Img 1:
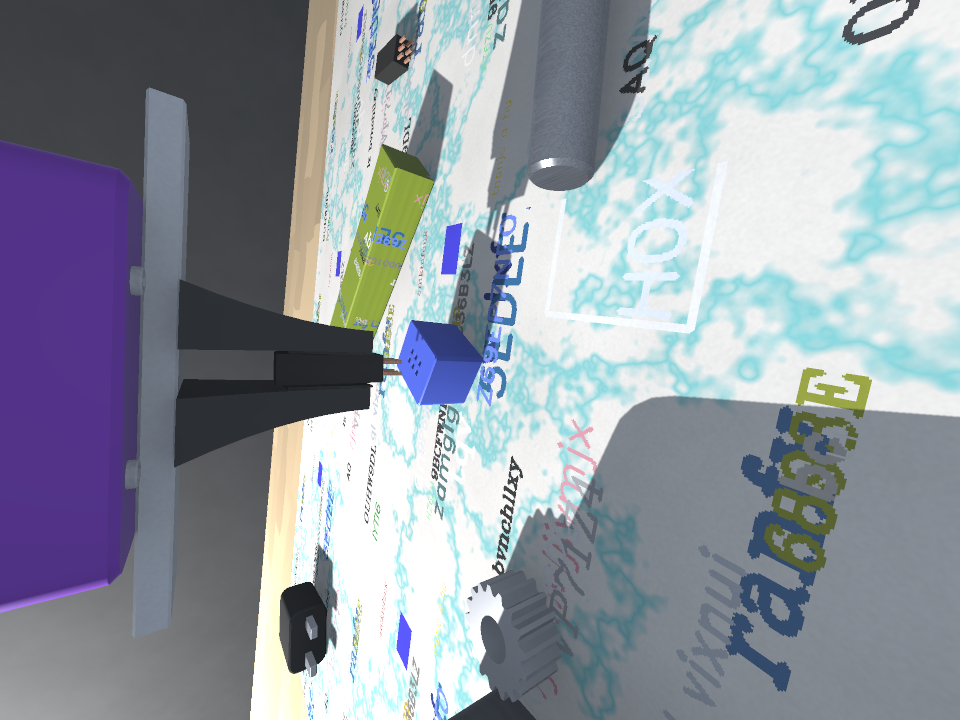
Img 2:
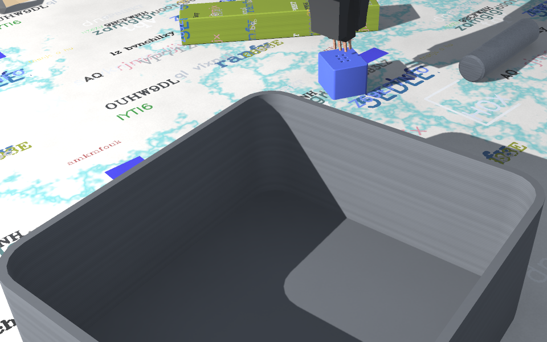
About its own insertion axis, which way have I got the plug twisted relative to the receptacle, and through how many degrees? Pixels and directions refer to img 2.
Counterclockwise, through 30 degrees.
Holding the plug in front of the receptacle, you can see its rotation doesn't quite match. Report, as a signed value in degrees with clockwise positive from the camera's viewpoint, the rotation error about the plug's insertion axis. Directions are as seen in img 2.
-30 degrees
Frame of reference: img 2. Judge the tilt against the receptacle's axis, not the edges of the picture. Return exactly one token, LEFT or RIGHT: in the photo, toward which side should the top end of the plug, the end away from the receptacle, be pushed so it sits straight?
RIGHT
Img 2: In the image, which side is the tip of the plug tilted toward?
Right
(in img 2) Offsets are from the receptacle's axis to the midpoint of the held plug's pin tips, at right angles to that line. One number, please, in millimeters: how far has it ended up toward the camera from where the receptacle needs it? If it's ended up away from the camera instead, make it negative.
+2 mm
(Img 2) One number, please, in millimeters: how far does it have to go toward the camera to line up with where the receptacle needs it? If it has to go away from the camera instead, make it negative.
-2 mm
